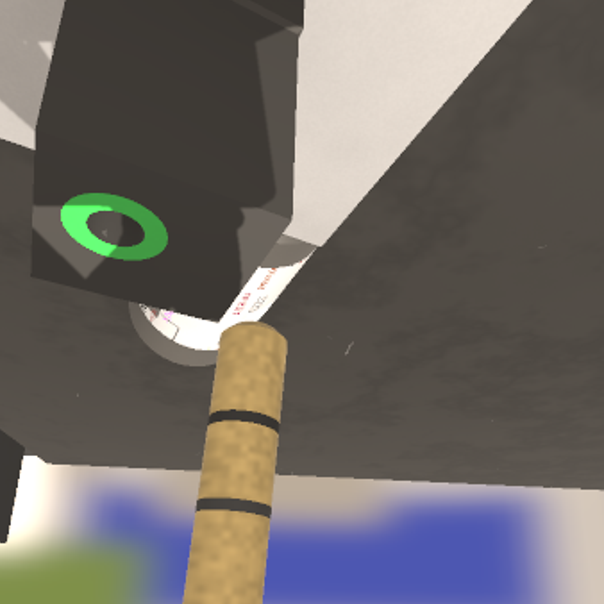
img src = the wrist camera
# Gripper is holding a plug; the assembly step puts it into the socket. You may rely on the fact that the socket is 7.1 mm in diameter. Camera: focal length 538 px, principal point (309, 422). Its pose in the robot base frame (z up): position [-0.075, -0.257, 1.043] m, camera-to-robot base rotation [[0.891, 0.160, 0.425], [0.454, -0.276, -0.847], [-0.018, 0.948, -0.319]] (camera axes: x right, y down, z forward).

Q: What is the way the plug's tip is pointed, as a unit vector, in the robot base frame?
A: [0.05, 0.02, -1.00]
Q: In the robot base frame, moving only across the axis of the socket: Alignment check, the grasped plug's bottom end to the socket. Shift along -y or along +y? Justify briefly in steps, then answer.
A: Move right ≈ -15.7 mm, along [0.98, 0.18, 0.00]
Move farther from the camera ≈ 16.1 mm, along [0.18, -0.98, 0.00]
y: -15.7 × 0.18 + 16.1 × -0.98 = -18.6 mm
So: -y
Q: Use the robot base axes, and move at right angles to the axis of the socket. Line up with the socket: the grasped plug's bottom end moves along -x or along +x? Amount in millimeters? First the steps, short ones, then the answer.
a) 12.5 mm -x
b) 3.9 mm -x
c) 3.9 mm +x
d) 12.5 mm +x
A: Move right ≈ -15.7 mm, along [0.98, 0.18, 0.00]
Move farther from the camera ≈ 16.1 mm, along [0.18, -0.98, 0.00]
x: -15.7 × 0.98 + 16.1 × 0.18 = -12.5 mm
So: a
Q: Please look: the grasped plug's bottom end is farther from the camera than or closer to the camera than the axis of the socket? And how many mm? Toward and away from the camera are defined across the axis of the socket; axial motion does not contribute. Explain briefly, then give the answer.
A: Tip at (254, 332), socket at (115, 229)
Gap along the axis ≈ 20.1 mm
Pushed straight in, it lands at (264, 164)
Its miss has a component of 94.0 px closer to the camera
Scale that way ≈ 5.83 px/mm
Offset = 94.0 / 5.83 = 16.1 mm
So: closer, 16.1 mm
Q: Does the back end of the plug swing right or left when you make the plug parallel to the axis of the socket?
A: right
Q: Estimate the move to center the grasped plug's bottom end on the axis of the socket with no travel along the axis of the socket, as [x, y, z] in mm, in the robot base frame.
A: [-12.6, -18.7, 0.0]
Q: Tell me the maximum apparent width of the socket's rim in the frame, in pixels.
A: 61 px
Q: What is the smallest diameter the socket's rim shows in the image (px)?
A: 33 px
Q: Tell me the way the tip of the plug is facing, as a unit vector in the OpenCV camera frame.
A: [0.07, -0.95, 0.32]
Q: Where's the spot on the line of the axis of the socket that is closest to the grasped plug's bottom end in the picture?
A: (92, 375)
